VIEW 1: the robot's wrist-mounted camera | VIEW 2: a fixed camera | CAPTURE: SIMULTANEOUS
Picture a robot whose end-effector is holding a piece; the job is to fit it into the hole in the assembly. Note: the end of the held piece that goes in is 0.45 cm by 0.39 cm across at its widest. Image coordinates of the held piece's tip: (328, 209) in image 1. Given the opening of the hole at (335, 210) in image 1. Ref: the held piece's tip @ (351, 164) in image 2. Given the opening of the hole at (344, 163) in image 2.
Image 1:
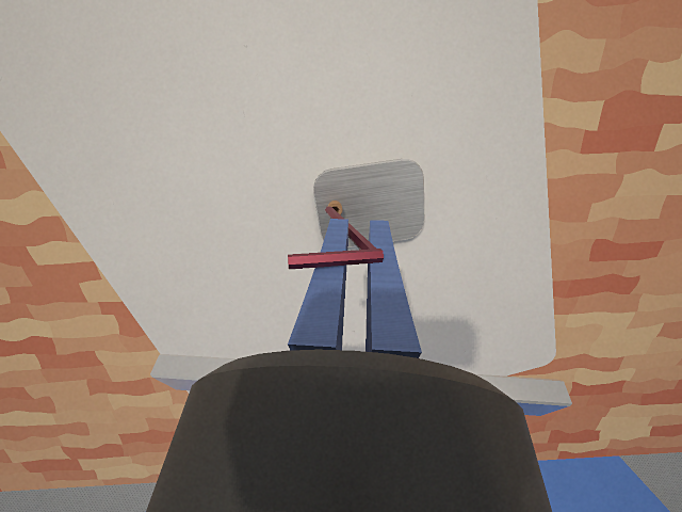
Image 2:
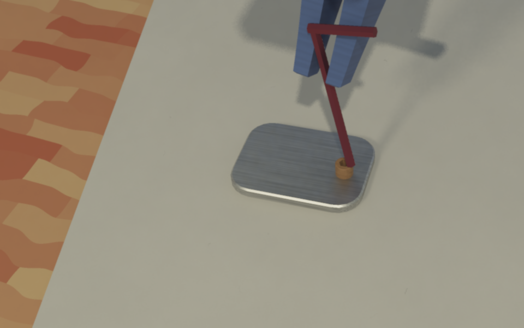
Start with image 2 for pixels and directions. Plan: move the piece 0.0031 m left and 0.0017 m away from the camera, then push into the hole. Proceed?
No. Tilt the piece's tail end 11° right and 3° toward the camera, pivoting on its tip. Roll it 9° counterclockwise, as seen from its tail end. Then make that move, and push it straight in.
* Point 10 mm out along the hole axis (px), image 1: (335, 214)
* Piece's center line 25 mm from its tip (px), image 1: (338, 219)
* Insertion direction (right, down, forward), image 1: [-0.03, -0.37, 0.93]
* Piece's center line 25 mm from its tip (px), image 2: (339, 123)
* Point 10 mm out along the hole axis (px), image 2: (344, 147)
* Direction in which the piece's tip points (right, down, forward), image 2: [0.26, 0.72, 0.64]
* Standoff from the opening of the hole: 0.0005 m
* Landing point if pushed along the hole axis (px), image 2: (351, 165)
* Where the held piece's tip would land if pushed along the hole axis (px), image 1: (328, 209)
